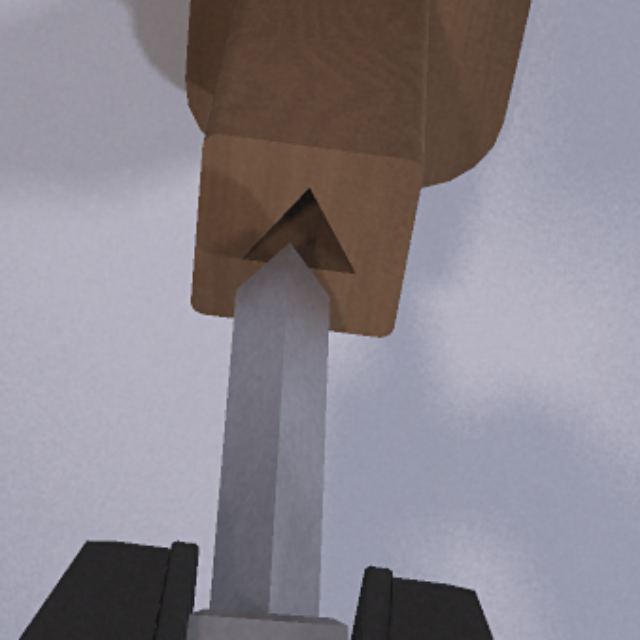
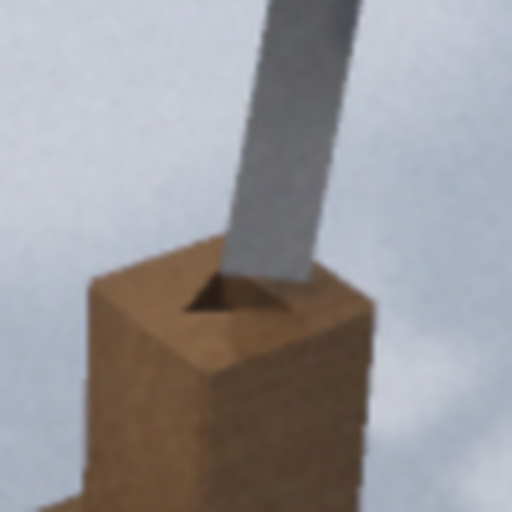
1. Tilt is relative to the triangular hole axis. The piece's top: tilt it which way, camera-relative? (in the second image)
Toward the camera.
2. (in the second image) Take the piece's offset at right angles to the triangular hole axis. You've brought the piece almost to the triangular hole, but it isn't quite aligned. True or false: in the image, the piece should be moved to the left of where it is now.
True
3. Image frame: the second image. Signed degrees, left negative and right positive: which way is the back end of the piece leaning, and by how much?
+7°
